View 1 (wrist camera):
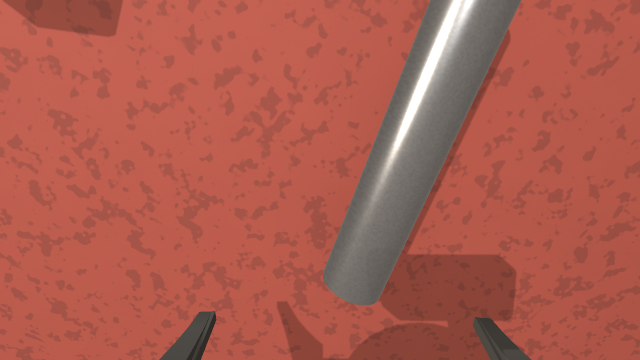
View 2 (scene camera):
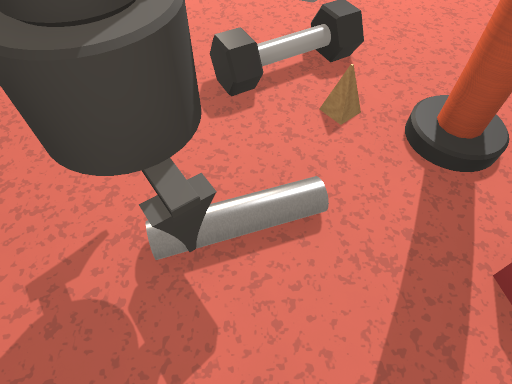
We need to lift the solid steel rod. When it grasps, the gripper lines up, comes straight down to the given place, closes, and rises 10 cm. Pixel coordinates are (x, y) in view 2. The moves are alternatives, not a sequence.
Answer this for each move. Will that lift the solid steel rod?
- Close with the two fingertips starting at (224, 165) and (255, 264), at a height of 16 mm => Yes
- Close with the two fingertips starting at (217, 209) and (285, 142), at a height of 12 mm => No
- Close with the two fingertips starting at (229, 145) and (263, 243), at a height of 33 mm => No
